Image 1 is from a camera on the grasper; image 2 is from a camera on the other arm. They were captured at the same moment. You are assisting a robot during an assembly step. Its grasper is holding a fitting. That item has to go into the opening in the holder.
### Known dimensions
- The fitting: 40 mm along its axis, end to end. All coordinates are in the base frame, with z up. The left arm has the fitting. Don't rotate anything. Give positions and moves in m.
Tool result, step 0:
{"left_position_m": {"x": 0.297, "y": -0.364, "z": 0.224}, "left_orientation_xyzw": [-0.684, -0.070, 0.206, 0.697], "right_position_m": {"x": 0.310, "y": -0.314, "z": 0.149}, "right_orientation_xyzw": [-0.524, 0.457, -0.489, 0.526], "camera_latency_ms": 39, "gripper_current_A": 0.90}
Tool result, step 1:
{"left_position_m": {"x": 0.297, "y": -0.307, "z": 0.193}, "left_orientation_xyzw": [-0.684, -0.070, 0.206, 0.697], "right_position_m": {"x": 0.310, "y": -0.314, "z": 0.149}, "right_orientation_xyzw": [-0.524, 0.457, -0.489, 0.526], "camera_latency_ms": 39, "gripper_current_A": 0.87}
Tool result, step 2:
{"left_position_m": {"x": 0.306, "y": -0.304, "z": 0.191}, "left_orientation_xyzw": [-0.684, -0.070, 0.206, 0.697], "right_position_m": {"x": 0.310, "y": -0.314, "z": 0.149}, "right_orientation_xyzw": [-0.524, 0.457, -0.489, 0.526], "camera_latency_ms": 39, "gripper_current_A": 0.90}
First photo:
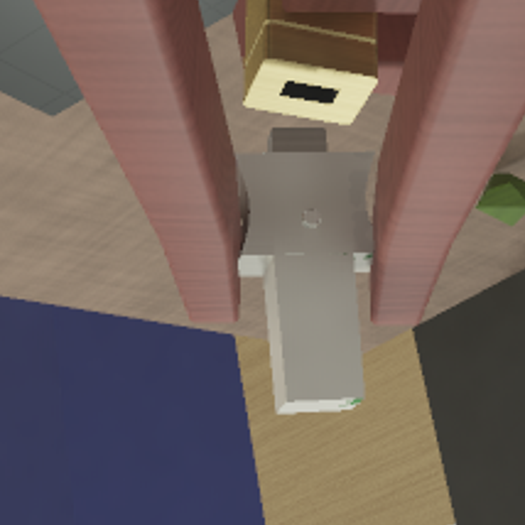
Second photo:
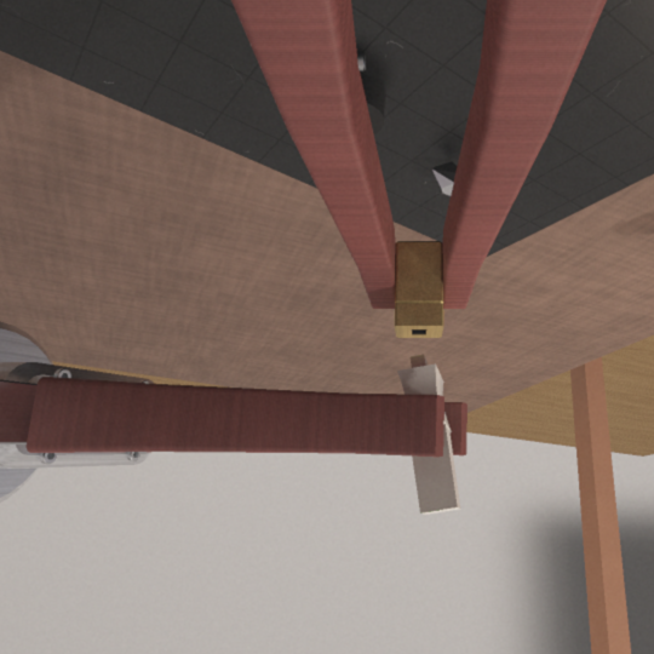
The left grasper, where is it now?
{"x": 0.306, "y": -0.304, "z": 0.191}

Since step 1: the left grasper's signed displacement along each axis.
{"x": 0.009, "y": 0.003, "z": -0.002}

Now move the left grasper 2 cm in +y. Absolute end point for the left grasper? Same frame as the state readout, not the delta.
{"x": 0.306, "y": -0.284, "z": 0.191}
